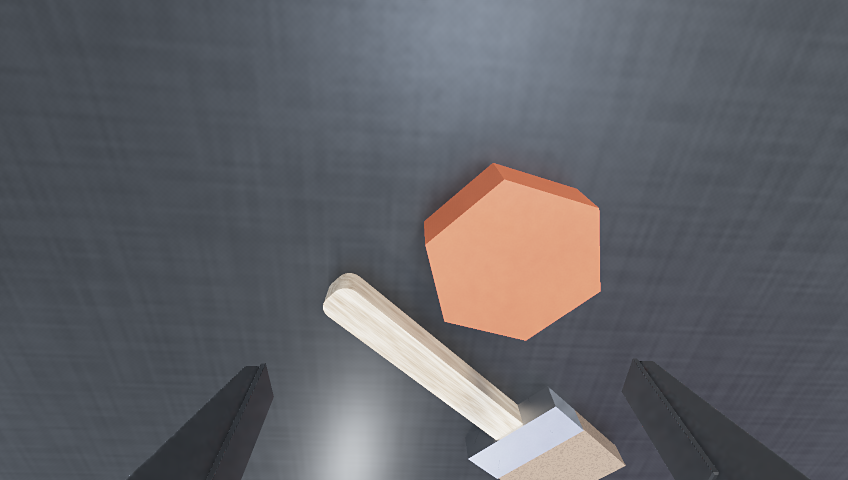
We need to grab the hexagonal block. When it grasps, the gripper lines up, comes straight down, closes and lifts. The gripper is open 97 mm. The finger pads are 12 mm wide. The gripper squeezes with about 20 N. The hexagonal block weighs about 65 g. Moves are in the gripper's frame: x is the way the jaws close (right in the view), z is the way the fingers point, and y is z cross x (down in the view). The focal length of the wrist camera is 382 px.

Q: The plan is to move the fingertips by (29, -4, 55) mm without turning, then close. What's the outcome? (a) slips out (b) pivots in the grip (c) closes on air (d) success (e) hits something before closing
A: d

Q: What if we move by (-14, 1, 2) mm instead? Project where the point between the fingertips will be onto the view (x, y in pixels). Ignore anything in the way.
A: (398, 375)

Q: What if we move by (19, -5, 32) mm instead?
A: (498, 293)
